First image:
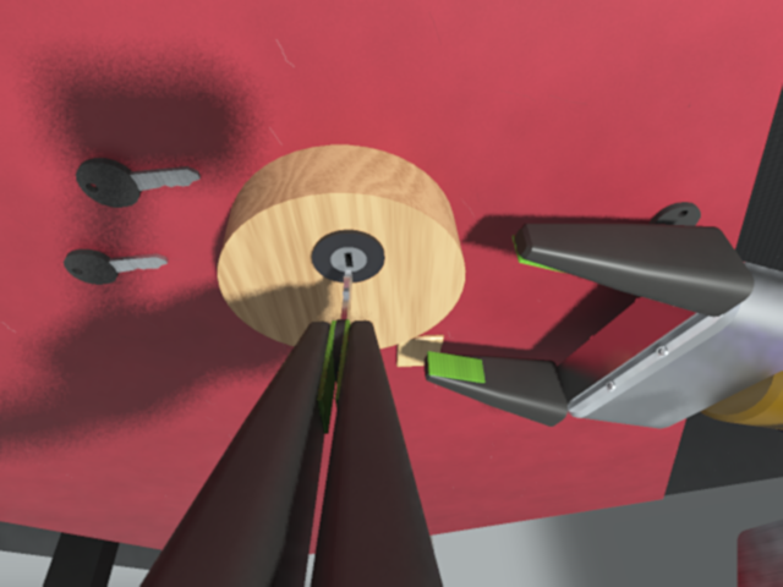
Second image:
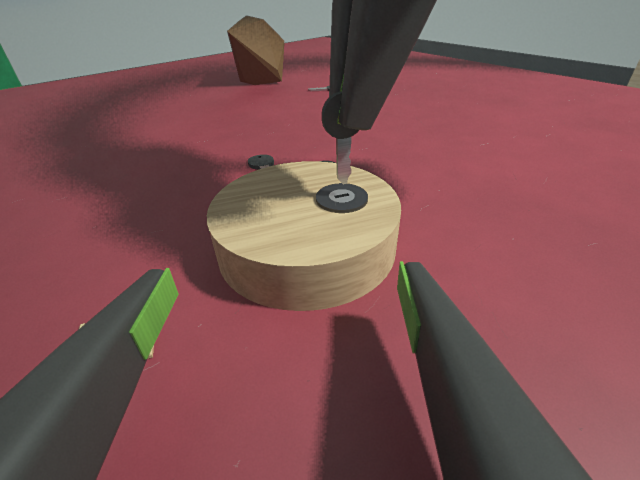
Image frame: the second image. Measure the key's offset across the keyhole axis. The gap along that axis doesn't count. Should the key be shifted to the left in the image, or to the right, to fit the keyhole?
It should be shifted to the left.
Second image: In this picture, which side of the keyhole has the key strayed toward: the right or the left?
It has strayed toward the right.
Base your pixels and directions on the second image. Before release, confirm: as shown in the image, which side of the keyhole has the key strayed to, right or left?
Right
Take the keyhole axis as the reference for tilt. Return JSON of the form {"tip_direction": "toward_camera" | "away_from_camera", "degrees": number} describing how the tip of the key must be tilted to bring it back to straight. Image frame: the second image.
{"tip_direction": "away_from_camera", "degrees": 3}
